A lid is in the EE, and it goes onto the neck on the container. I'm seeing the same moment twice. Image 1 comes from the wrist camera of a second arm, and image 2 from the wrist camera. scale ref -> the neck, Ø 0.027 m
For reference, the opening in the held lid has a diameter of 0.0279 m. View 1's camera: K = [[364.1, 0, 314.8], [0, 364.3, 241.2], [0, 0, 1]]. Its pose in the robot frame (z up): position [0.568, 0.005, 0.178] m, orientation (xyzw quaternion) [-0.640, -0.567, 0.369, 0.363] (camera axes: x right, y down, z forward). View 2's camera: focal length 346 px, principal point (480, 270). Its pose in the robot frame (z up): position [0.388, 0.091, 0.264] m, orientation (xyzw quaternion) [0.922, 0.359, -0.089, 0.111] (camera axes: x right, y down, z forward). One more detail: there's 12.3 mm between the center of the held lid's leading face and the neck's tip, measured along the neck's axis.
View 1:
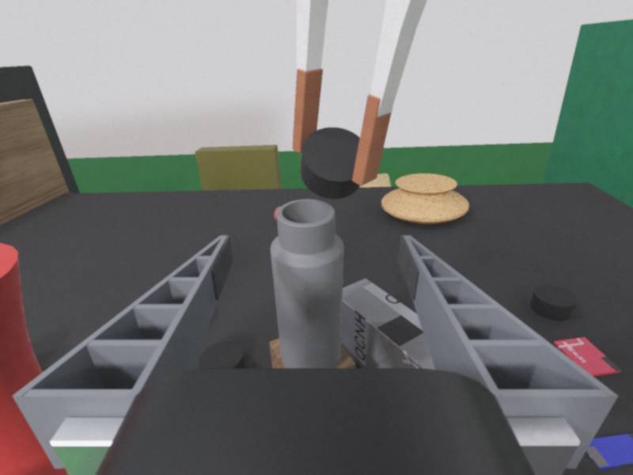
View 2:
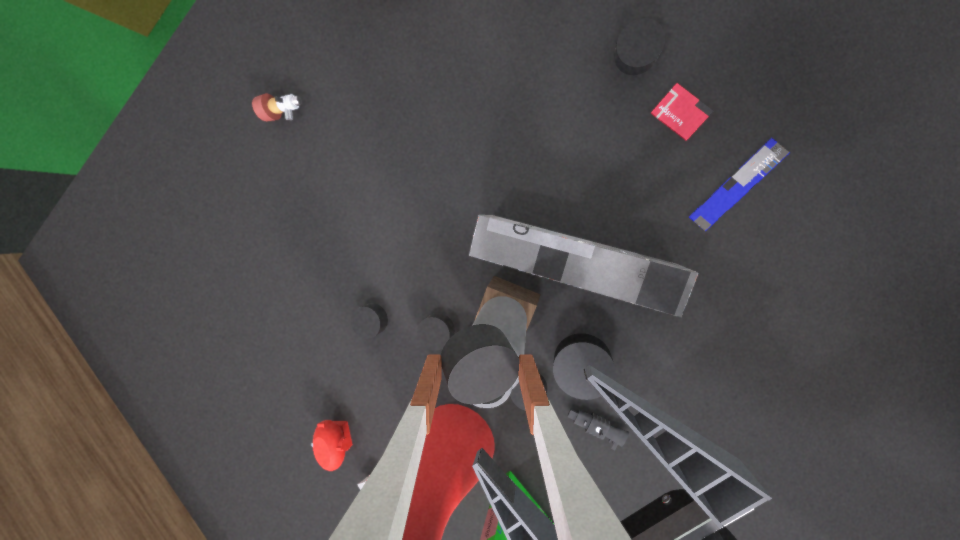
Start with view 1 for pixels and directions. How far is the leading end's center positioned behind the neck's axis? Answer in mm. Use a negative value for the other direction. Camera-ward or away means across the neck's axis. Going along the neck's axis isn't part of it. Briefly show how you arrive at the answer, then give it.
View 1: leading end at (331, 172), neck at (305, 211)
View 2: leading end at (474, 352), neck at (484, 382)
Let g be the gap along the axis, d the offset away from view 1's camera, and s the offset to the right in view 1
s ≈ 12.4 mm
In view 1 it looks 18.3 mm out along the axis: 0.88 g + 0.47 d - 0.02 s = 18.3
In view 2 it looks -7.6 mm across the axis (right is positive): -0.85 d + 0.52 s = -7.6
Solving: g = 12.3 mm, d = 16.5 mm
Answer: 16.5
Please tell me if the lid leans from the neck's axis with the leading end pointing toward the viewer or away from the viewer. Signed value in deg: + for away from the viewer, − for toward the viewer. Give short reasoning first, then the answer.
If it were straight, the lid would be seen about 68° from end-on
It's seen about 37° from end-on
Its rear end leans 68 - 37 = 31° toward the viewer, so its leading end points away from the viewer
Answer: 31
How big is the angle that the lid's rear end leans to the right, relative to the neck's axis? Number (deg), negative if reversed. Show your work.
Leading end at (331, 172)
10 mm back along its center line: (334, 159)
If it were straight, that would be at (331, 152)
The difference has a component of 2.6 px to the right
At about 2.17 px/mm, that's 2.6 / 2.17 = 1.2 mm
Its rear end leans asin(1.2 / 10) = 7° that way, so its leading end points to the left
Answer: 7
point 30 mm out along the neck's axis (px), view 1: (303, 147)
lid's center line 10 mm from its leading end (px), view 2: (481, 368)
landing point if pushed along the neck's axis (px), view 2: (479, 342)
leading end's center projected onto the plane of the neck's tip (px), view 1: (331, 195)
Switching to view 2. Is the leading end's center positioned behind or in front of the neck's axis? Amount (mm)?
in front, 18.7 mm
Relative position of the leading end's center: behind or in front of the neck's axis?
in front
